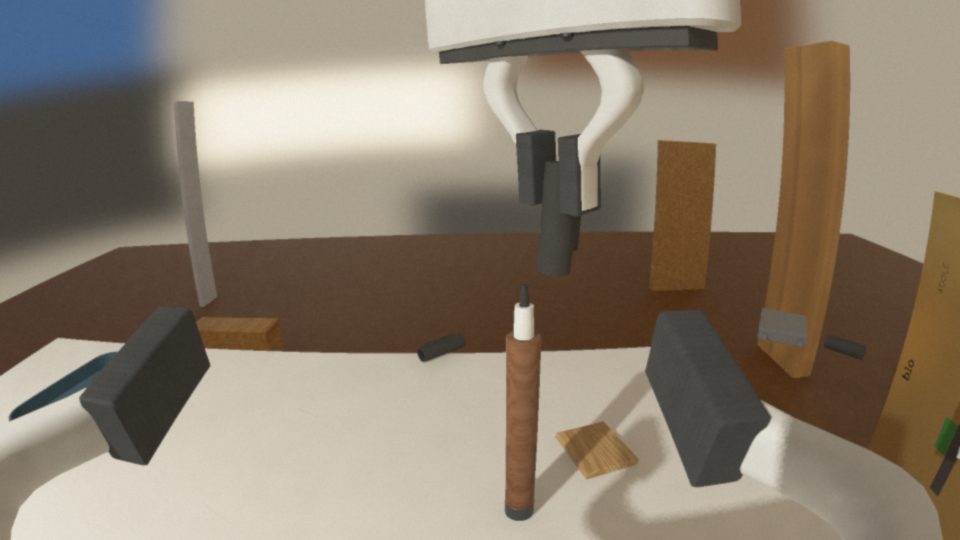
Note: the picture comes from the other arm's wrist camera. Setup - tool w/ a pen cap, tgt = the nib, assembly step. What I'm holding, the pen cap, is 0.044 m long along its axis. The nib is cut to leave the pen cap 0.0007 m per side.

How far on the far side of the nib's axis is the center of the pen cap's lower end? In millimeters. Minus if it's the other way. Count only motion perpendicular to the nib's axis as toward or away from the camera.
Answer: -5
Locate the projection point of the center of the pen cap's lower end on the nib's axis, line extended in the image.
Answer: [524, 267]
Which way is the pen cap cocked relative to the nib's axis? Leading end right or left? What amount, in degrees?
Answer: Left, 4°
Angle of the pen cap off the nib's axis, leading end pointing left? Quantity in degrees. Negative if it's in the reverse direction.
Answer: 4
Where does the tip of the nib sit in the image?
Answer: [524, 284]
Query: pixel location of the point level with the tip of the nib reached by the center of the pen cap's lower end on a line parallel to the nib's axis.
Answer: [553, 289]
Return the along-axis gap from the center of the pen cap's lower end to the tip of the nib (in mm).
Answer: 7 mm
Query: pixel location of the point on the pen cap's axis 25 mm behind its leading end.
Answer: [559, 210]
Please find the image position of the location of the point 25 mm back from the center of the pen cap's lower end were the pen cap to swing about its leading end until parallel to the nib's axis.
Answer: [554, 209]
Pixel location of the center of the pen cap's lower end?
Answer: [553, 271]
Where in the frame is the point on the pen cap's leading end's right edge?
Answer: [570, 272]
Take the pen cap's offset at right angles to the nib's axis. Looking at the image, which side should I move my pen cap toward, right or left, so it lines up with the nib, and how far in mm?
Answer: Left, 12 mm
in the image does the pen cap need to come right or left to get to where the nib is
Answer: left
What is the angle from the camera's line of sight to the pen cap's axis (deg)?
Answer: 73°
